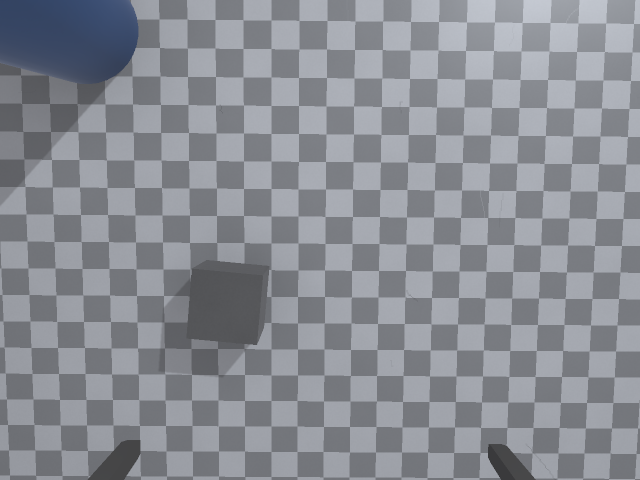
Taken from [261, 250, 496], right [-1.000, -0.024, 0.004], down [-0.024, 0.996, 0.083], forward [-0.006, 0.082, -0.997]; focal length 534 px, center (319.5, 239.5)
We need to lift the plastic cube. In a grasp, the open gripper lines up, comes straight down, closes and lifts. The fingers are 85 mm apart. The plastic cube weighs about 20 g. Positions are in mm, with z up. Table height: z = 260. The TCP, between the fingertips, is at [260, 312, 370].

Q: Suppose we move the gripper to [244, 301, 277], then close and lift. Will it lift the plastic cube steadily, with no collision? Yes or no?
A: No

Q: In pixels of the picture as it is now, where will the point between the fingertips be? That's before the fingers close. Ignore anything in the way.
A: [353, 318]

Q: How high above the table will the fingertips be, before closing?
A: 17 mm
